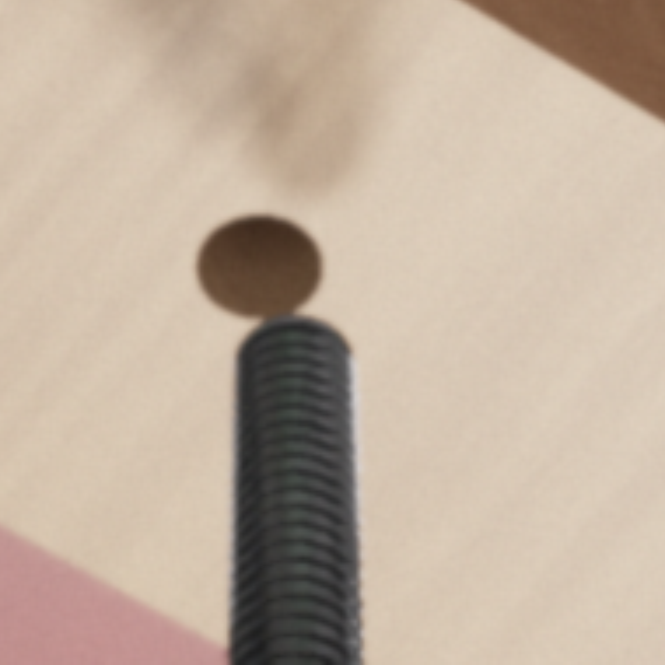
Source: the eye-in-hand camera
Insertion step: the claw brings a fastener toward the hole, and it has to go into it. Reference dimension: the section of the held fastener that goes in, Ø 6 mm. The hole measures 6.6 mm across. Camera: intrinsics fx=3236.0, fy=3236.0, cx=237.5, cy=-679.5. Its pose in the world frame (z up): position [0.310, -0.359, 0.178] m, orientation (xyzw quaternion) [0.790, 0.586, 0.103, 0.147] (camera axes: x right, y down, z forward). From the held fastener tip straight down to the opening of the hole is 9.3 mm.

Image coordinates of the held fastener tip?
[294, 361]
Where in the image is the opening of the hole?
[259, 267]
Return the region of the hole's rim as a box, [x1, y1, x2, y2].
[195, 213, 324, 320]
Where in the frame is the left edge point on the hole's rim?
[194, 267]
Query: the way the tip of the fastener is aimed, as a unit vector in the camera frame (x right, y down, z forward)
[0.02, -0.34, 0.94]
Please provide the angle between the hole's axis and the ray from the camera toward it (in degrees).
37 deg
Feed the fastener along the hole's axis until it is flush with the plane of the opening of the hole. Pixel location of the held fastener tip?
[293, 240]
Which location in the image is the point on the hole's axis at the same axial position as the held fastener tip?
[259, 389]
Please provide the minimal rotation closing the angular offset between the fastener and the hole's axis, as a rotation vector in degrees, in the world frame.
[0, 1, 0]
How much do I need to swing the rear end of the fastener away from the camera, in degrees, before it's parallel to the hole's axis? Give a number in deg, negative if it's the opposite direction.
1
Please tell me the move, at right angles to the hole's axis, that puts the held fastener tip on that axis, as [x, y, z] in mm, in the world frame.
[1.1, -2.1, 0.0]
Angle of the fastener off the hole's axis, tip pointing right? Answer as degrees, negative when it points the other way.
0
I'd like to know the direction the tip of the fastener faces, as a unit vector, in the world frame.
[0.01, 0.00, -1.00]
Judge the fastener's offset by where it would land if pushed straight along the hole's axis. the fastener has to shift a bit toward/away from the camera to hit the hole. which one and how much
away, 1.6 mm
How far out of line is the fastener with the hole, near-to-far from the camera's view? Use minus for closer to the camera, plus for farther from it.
-1.6 mm
